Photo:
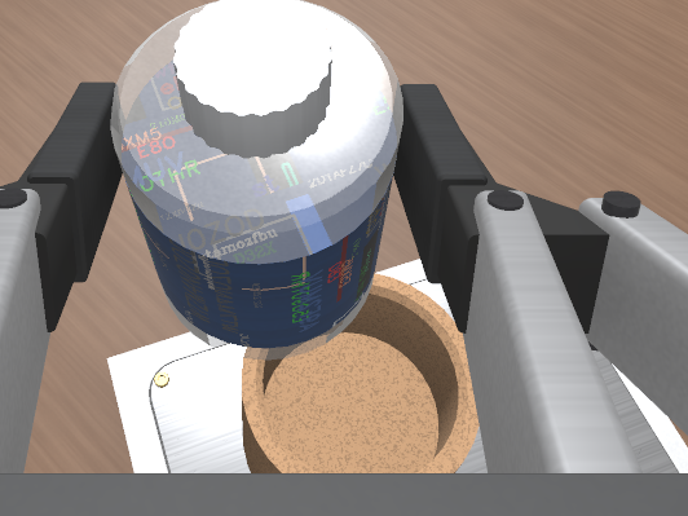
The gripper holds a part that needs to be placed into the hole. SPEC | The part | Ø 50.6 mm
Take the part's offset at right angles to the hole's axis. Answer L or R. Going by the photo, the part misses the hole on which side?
L

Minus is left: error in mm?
-28.2 mm

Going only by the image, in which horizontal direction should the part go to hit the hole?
Rightward

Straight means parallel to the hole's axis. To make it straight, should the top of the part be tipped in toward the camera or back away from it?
It should be tipped 3 degrees back away from the camera.

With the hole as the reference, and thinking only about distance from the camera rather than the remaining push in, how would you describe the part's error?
Further from the camera than the target

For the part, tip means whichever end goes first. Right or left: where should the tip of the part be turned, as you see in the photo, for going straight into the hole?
left

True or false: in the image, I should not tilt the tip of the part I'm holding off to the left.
False
